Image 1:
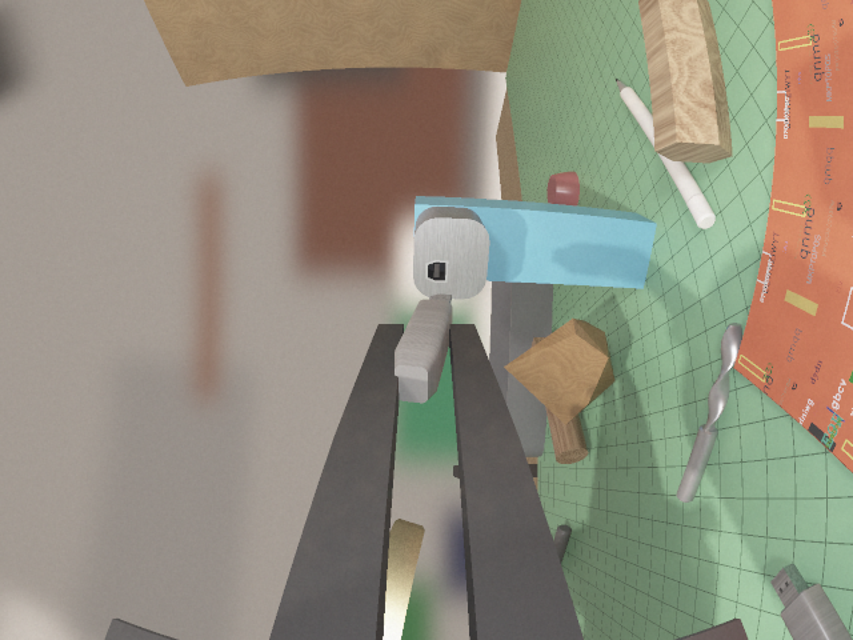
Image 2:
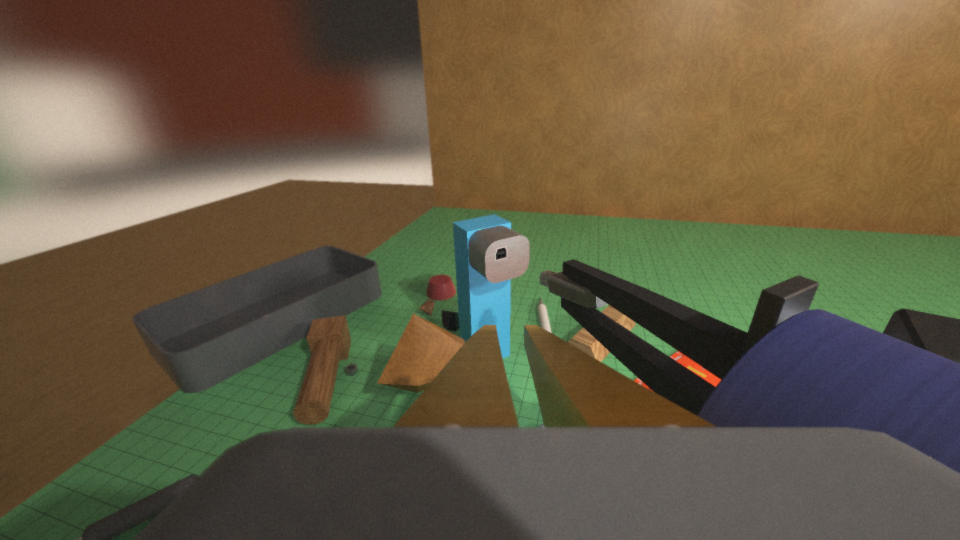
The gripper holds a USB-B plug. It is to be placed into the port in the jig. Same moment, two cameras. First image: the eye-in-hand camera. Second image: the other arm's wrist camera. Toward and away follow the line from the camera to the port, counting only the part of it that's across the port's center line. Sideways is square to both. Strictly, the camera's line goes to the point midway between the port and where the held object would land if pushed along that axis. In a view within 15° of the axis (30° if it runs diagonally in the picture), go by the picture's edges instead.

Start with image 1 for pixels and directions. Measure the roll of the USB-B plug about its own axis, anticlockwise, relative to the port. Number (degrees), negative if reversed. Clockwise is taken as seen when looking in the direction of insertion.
2
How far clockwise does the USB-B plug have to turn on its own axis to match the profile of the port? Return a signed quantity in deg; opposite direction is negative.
2
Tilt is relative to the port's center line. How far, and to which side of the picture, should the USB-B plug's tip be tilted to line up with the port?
10° to the left
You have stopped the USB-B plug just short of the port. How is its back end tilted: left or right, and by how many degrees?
Left, 10°
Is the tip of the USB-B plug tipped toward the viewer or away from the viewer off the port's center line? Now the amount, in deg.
away, 1°
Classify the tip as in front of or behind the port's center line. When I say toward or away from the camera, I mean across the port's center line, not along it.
in front
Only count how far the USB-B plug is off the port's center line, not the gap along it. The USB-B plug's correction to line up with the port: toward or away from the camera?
Away
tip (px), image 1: (440, 304)
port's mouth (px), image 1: (436, 271)
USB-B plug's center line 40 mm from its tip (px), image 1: (417, 367)
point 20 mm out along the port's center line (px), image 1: (438, 288)
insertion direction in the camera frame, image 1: [0.00, -0.44, 0.90]
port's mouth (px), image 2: (501, 253)
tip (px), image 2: (544, 276)
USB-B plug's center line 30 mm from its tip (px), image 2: (579, 289)
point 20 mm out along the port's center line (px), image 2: (517, 263)
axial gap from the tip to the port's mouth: 44.0 mm
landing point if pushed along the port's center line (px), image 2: (506, 252)
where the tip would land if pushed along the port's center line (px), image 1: (437, 262)
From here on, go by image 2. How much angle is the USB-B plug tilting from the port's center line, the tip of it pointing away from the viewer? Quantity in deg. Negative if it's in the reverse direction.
7
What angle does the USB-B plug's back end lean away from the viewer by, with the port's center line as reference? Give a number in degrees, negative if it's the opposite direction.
-7
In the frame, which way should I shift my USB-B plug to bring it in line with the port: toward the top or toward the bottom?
bottom
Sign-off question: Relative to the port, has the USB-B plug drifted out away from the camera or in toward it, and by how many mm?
Out away from the camera, 3.1 mm
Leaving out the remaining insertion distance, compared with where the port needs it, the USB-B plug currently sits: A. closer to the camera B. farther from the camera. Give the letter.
B
